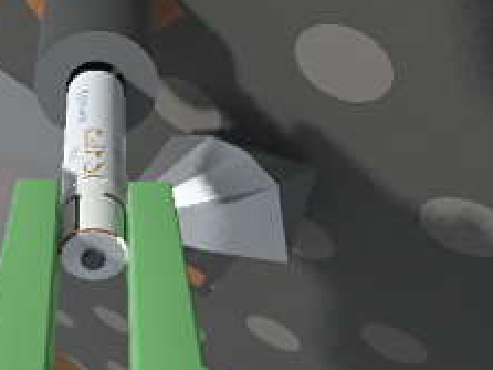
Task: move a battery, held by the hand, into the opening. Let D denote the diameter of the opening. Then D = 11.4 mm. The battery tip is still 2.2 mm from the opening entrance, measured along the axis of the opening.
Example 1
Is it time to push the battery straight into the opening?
Yes. It's lined up and straight, so push it straight in.
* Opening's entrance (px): x=96, y=87
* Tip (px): x=96, y=93
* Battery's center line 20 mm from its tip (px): x=94, y=158
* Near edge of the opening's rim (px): x=97, y=60
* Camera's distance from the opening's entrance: 16.0 cm
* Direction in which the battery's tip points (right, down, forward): [0.00, -0.67, 0.74]
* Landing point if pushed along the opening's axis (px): x=96, y=87
